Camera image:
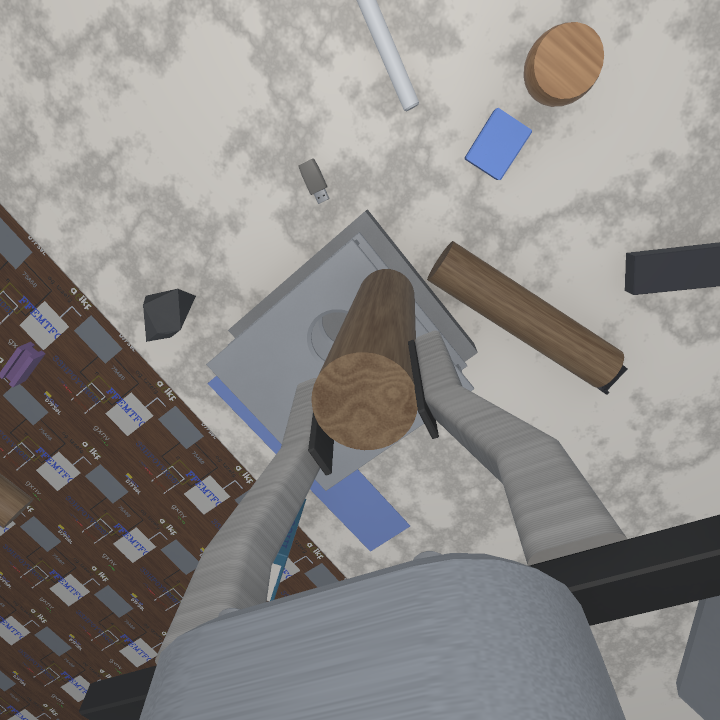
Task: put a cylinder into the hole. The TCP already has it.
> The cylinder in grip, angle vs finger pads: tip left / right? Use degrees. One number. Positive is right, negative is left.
-1
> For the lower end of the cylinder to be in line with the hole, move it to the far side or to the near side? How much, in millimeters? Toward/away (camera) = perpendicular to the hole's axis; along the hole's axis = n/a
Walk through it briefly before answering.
Tip at x=386, y=297, hole at x=338, y=340
Gap along the axis ≈ 0.2 mm
Pushed straight in, it lands at x=386, y=297
Its miss has a component of 56.7 px to the near side
Scale that way ≈ 1.84 px/mm
Offset = 56.7 / 1.84 = 30.8 mm
So: far side, 30.8 mm
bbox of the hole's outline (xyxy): [310, 313, 366, 366]
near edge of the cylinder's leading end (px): x=395, y=270
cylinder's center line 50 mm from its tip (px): x=380, y=322
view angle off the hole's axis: 19°
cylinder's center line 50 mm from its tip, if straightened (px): x=380, y=322
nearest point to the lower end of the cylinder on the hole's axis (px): x=338, y=340
